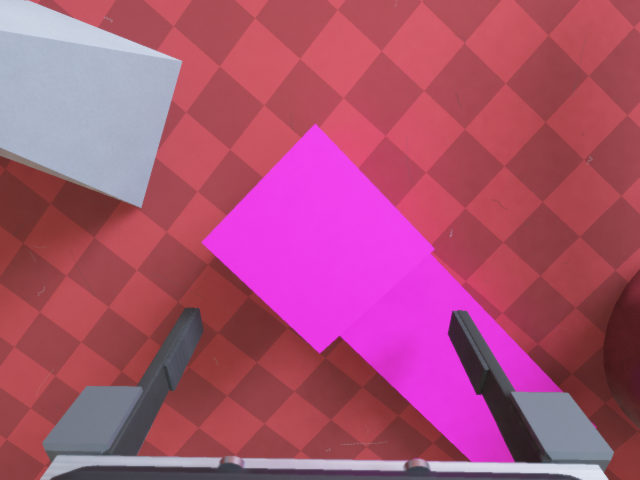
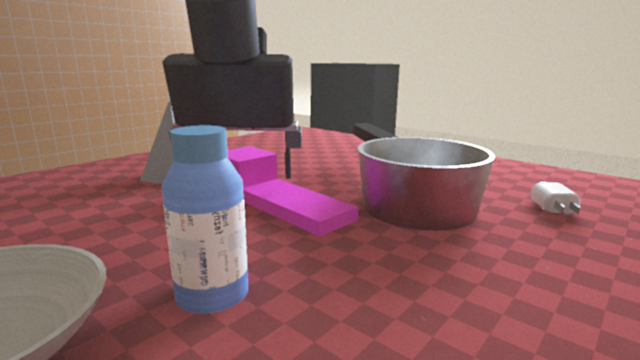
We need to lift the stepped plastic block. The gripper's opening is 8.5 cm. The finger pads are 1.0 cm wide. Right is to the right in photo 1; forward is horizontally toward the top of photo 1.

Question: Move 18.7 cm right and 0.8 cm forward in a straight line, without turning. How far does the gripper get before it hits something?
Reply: About 3.1 cm
